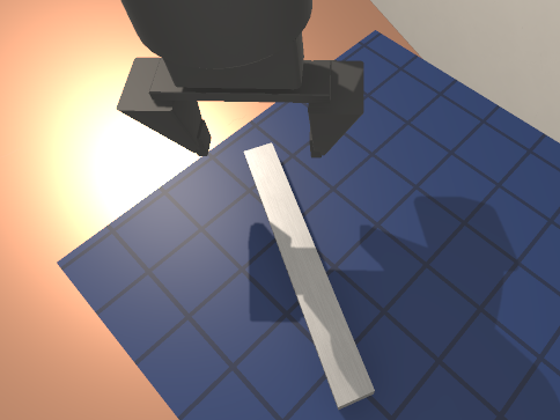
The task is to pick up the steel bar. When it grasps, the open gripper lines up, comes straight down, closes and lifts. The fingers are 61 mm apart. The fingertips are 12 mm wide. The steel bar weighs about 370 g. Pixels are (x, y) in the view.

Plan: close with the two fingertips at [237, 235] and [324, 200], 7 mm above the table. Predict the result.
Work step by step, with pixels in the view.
Way in: clear.
The fingers overlap it by 6 mm from their tips.
Width at the pads: 20 mm
Once gripped, the pads press on it head-on.
Weight: about 370 g
Center of mass: [300, 258], 31 mm horizontally from the middle of where it's gripped
The pads can hold that.
Answer: It's held firmly, and lifts cleanly.
